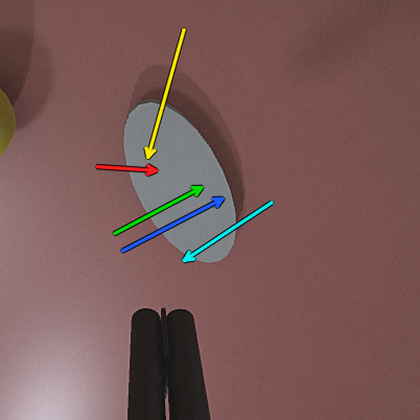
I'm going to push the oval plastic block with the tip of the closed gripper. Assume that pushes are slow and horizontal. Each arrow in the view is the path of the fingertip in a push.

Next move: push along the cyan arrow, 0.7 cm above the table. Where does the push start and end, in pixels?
From (271, 202) to (184, 260)

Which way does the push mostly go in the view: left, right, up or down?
left

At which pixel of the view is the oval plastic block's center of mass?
(181, 184)

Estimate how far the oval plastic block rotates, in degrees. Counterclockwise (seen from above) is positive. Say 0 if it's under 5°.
-36
